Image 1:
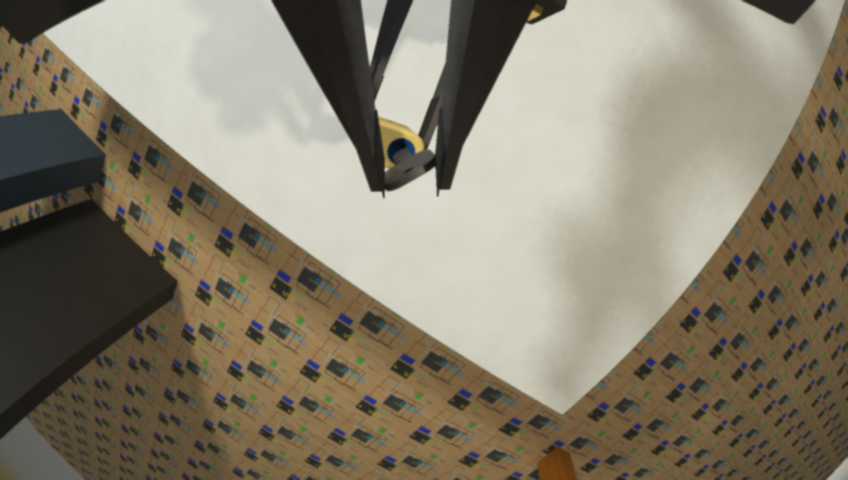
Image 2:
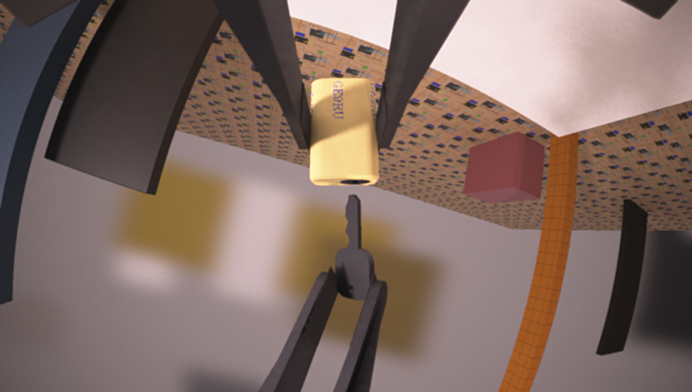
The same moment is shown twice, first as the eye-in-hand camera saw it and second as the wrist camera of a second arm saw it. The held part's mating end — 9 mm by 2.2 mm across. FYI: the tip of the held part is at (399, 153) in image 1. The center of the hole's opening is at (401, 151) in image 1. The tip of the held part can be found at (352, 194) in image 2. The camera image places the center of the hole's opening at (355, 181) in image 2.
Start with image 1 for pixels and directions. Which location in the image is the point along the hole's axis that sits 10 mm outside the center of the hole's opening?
(403, 155)
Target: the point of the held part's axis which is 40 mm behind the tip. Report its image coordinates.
(409, 170)
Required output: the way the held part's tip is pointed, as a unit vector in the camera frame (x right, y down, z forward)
[-0.16, -0.40, 0.90]
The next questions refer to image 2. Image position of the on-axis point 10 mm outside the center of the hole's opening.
(355, 202)
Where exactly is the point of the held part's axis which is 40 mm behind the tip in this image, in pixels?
(353, 279)
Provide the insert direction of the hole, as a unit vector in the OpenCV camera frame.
[-0.01, -0.99, 0.12]
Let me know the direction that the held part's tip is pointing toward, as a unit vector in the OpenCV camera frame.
[-0.02, -0.99, 0.12]
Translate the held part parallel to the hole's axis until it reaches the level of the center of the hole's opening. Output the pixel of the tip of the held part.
(352, 181)
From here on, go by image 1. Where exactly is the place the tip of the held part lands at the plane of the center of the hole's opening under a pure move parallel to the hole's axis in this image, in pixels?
(398, 150)
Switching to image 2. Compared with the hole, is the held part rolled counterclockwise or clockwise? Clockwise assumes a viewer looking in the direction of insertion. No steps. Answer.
clockwise
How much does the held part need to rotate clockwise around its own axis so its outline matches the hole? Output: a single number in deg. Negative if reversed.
-40.3
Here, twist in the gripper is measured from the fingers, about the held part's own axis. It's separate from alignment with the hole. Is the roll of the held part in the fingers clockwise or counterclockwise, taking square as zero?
counterclockwise
